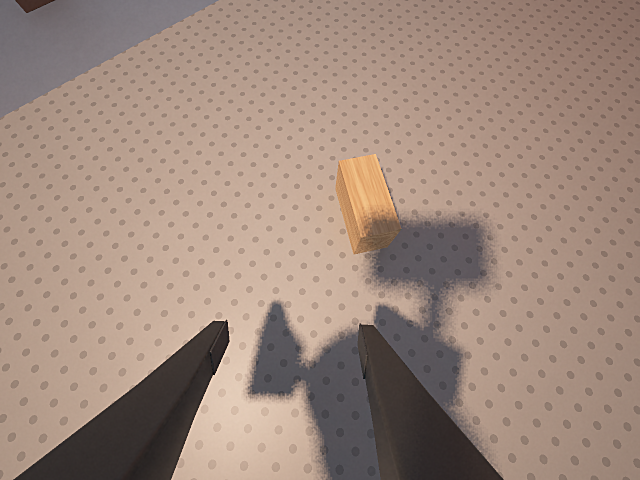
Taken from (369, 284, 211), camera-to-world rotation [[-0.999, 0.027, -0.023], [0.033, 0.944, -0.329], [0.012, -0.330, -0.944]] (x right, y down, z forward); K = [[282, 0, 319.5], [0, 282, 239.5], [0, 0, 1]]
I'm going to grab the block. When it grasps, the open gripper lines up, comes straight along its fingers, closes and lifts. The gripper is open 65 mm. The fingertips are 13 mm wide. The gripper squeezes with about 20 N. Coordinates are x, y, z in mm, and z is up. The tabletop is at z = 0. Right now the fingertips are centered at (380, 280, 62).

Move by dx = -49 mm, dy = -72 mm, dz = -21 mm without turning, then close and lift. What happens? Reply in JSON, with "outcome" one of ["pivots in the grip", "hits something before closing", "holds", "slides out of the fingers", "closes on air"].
{"outcome": "holds"}

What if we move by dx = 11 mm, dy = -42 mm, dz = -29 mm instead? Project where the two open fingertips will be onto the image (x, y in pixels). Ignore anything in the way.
(229, 263) and (330, 266)

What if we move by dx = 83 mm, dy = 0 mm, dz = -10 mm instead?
(75, 336) and (199, 339)

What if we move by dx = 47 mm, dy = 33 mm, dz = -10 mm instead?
(134, 404) and (265, 407)

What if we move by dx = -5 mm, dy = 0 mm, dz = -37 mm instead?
(253, 331) and (357, 334)
